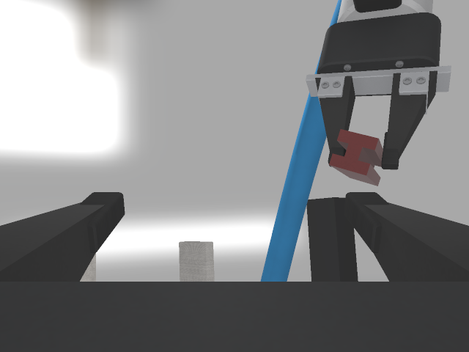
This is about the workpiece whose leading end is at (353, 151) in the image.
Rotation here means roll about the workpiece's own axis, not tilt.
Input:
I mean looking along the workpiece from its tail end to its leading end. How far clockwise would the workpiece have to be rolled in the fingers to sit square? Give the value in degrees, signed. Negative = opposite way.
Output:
+13
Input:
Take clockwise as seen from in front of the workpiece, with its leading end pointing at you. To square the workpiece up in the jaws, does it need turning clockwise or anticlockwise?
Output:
anticlockwise
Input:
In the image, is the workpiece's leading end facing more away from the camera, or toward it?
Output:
toward
